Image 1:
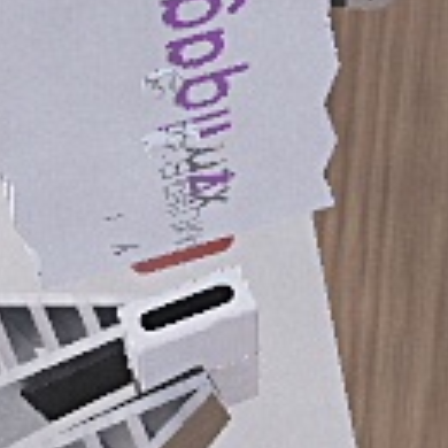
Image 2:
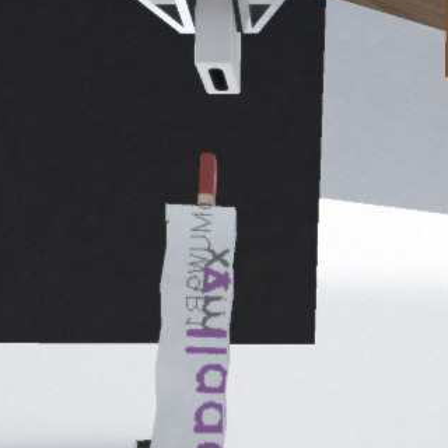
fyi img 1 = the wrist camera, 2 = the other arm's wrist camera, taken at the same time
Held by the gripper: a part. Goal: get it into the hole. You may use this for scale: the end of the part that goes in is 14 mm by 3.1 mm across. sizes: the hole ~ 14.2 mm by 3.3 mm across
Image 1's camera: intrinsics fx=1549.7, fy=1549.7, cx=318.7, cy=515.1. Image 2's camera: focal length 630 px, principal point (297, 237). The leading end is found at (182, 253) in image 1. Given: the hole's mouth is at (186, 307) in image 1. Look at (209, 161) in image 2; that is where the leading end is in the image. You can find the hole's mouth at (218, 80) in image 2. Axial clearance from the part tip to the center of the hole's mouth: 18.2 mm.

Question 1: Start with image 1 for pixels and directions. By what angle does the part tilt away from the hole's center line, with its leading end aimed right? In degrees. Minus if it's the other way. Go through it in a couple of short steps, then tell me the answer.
Leading end at (182, 253)
30 mm back along its center line: (160, 128)
If it were straight, that would be at (163, 118)
The difference has a component of 4.0 px left
At about 8.98 px/mm, that's 4.0 / 8.98 = 0.4 mm
Its tail end leans asin(0.4 / 30) = 1° that way, so its leading end points right
=> 1
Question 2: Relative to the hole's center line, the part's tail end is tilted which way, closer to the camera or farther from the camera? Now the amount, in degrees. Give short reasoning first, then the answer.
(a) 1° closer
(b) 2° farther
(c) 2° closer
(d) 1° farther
Leading end at (182, 253)
30 mm back along its center line: (160, 128)
If it were straight, that would be at (163, 118)
The difference has a component of 9.6 px closer to the camera
At about 7.63 px/mm, that's 9.6 / 7.63 = 1.3 mm
Its tail end leans asin(1.3 / 30) = 2° that way, so its leading end points farther from the camera
=> c
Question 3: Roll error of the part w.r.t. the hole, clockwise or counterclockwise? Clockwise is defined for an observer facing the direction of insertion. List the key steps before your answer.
Across its leading end, its midline runs from (133, 267) to (230, 239)
Matched to the hole, that would run from (135, 271) to (228, 235)
So it's rolled about 5° clockwise
=> clockwise
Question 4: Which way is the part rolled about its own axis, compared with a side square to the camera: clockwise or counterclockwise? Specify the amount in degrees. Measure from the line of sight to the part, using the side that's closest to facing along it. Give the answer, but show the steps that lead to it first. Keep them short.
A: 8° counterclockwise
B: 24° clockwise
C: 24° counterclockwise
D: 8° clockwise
Across its leading end, its midline runs from (133, 267) to (230, 239)
Square to the camera, that would run from (132, 260) to (231, 245)
So it's rolled about 8° counterclockwise
=> A
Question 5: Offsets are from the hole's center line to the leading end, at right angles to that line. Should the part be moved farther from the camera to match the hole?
Yes
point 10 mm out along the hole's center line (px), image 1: (181, 272)
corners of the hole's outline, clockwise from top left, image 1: (136, 315), (228, 280), (236, 299), (145, 334)
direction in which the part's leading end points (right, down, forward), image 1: [-0.01, 0.30, 0.95]
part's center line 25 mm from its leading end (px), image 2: (202, 276)
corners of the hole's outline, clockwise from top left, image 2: (206, 68), (222, 68), (229, 90), (215, 90)
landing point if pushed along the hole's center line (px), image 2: (210, 80)
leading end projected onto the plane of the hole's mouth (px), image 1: (191, 317)
